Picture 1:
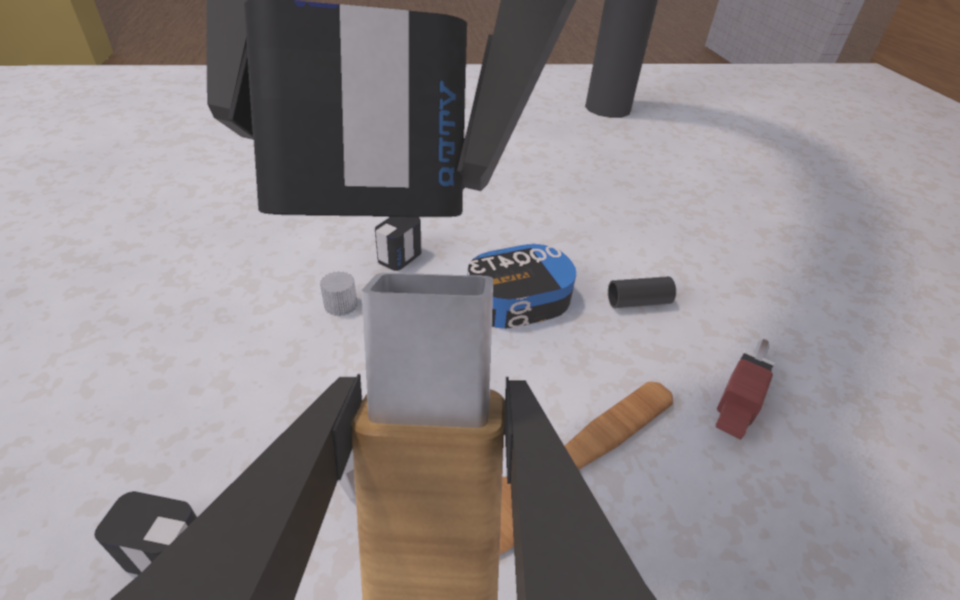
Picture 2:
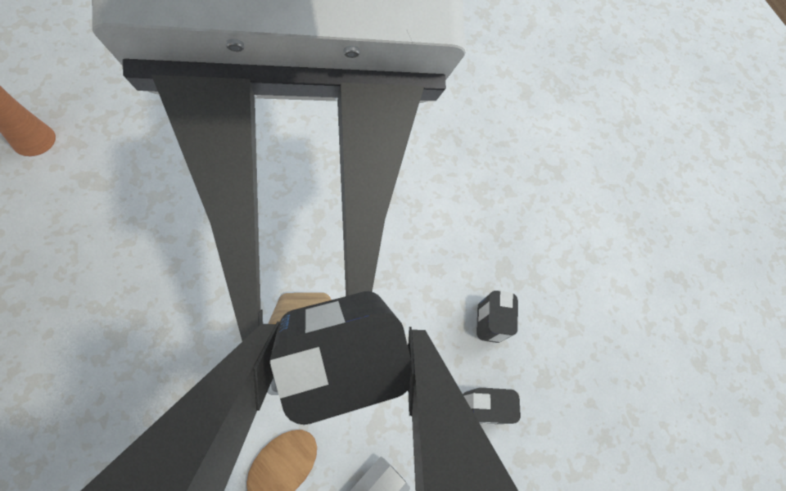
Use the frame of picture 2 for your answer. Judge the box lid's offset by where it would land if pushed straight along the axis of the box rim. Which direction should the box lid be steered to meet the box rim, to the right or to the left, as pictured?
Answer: It should be steered to the left.

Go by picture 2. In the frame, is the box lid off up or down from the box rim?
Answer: up

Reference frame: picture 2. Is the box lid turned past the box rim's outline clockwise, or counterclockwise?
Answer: counterclockwise

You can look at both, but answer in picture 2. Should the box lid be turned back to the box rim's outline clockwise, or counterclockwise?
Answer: clockwise

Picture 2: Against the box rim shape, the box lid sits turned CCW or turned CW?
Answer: CCW

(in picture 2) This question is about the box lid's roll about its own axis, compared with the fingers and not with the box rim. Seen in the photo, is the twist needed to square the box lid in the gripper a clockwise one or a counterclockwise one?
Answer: It's a clockwise twist.

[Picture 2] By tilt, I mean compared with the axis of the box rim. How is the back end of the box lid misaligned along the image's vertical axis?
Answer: Tilted down

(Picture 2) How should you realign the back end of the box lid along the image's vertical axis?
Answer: Tilt it up
